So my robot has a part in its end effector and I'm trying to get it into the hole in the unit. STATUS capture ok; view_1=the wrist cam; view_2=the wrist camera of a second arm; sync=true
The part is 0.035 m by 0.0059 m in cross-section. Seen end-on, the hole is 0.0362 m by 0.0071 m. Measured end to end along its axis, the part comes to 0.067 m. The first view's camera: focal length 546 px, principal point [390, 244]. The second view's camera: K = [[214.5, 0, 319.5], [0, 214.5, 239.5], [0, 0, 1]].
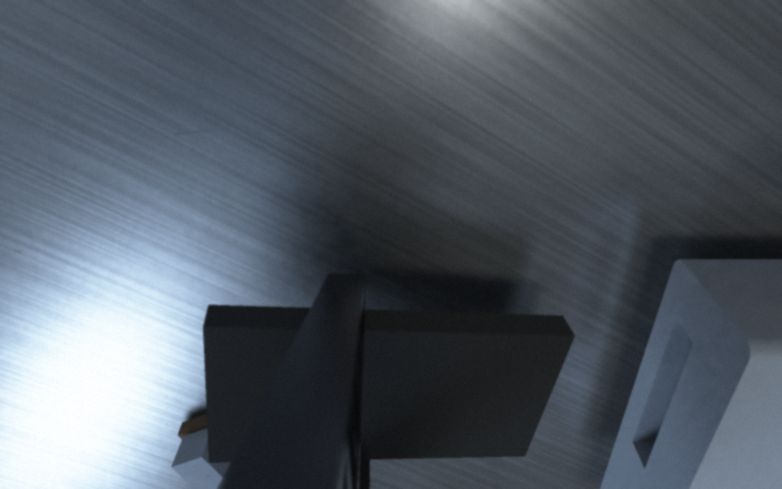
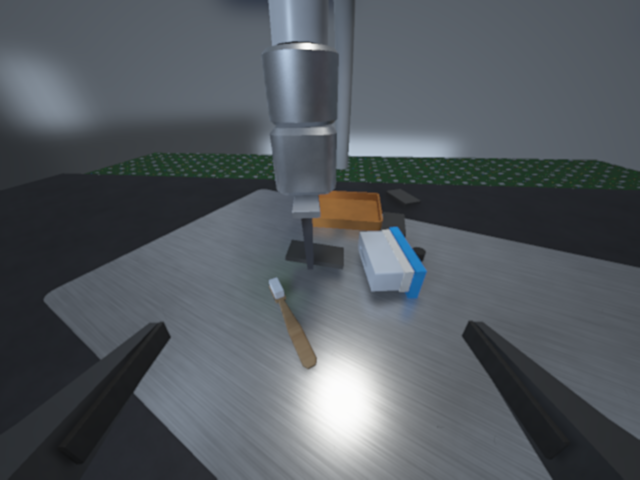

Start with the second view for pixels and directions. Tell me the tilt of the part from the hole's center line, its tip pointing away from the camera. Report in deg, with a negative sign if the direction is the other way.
-2

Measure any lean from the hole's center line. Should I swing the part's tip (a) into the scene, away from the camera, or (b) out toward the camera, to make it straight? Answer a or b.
a

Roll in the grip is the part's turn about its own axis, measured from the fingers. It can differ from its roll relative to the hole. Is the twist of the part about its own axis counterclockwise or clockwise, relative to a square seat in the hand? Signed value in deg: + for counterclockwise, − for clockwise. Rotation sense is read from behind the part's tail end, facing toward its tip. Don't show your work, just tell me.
-1

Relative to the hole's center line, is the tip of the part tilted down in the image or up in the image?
Down

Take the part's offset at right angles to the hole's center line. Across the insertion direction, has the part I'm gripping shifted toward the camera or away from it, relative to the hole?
It has shifted away from the camera.

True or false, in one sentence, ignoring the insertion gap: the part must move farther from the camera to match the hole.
False, it must not move farther from the camera.
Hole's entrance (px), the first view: [659, 398]
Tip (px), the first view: [543, 390]
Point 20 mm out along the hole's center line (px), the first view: [561, 398]
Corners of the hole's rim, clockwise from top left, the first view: [676, 318], [693, 343], [644, 469], [632, 441]
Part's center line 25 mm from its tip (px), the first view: [427, 389]
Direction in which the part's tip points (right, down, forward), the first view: [0.98, 0.05, 0.18]
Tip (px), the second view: [343, 257]
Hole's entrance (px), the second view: [363, 255]
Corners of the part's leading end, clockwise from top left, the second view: [344, 247], [344, 265], [343, 269], [343, 251]
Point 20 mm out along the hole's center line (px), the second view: [346, 256]
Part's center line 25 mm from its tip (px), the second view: [323, 254]
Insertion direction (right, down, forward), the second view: [1.00, -0.04, 0.03]
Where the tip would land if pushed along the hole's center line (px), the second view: [362, 257]
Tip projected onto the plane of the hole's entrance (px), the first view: [654, 390]

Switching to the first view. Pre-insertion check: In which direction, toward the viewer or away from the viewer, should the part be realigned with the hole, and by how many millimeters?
Toward the viewer, 2 mm

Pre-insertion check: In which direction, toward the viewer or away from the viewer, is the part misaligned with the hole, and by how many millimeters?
Away from the viewer, 2 mm

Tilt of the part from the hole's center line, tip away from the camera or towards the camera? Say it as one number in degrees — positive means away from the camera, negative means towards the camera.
11

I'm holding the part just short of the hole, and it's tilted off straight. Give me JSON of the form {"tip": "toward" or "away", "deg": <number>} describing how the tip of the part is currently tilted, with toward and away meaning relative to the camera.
{"tip": "away", "deg": 11}
